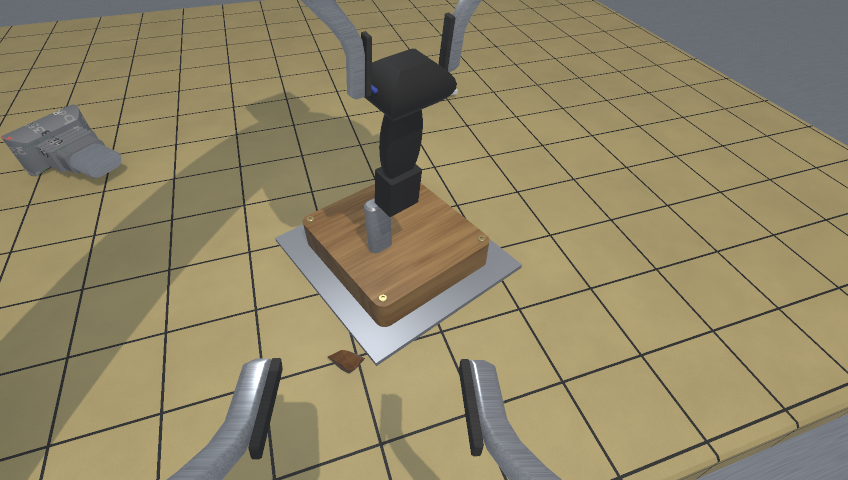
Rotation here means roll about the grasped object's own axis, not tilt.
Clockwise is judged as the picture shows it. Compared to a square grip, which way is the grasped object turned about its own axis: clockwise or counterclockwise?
counterclockwise
